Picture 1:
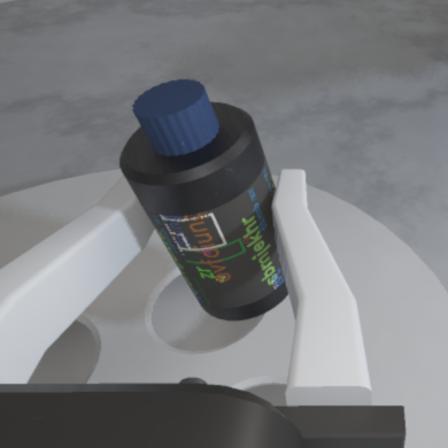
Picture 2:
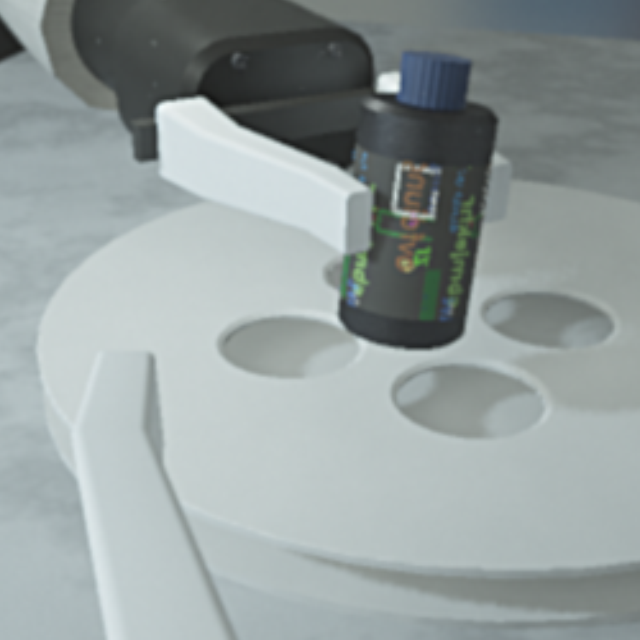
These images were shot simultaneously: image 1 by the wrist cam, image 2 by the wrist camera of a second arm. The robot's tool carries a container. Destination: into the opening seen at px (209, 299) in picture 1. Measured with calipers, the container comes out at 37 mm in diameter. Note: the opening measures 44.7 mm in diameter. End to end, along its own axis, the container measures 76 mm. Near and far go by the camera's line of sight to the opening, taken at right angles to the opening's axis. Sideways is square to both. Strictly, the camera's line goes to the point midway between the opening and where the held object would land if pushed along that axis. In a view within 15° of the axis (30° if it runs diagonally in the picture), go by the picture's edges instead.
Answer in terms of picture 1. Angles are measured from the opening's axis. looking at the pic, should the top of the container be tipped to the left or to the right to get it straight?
right
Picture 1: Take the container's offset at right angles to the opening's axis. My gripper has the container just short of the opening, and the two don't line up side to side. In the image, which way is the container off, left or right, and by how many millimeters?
Right, 15.9 mm
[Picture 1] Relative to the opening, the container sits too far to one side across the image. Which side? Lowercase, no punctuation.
right
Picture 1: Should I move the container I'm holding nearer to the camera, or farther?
I should move it farther.
